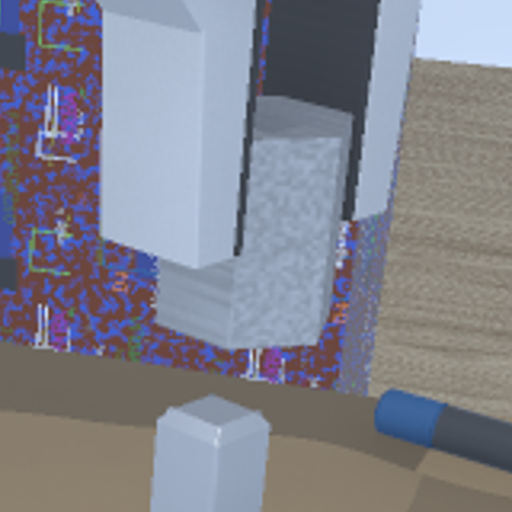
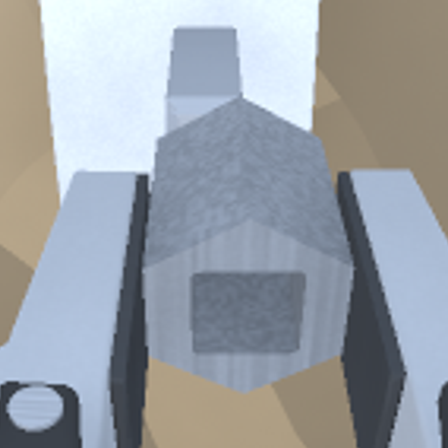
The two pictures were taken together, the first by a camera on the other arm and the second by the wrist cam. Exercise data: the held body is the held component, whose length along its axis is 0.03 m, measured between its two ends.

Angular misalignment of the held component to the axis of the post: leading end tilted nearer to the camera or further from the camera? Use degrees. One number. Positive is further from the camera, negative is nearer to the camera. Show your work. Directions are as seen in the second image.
Leading end at [238, 178]
30 mm back along its center line: [247, 314]
If it were straight, that would be at [246, 315]
The difference has a component of 0.7 px nearer to the camera
At about 6.25 px/mm, that's 0.7 / 6.25 = 0.1 mm
Its tail end leans asin(0.1 / 30) = 0° that way
=> 0
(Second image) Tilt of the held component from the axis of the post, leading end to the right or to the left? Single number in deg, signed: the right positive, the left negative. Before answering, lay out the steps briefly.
Leading end at [238, 178]
30 mm back along its center line: [247, 314]
If it were straight, that would be at [246, 315]
The difference has a component of 0.8 px to the right
At about 8.53 px/mm, that's 0.8 / 8.53 = 0.1 mm
Its tail end leans asin(0.1 / 30) = 0° that way
=> 0
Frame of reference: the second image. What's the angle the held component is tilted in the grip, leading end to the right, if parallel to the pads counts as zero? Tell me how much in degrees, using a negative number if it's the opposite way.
0
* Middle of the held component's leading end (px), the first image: [243, 319]
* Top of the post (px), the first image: [214, 410]
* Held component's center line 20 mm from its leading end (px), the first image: [256, 187]
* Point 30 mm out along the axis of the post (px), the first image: [233, 216]
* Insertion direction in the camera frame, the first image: [-0.04, 0.87, 0.49]
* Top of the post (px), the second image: [204, 137]
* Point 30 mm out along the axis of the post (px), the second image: [203, 249]
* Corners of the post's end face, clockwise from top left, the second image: [171, 108], [236, 108], [235, 164], [173, 164]
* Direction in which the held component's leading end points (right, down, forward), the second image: [0.00, -0.43, 0.90]
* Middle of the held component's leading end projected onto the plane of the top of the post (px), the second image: [235, 135]
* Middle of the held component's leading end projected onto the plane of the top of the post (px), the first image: [235, 401]
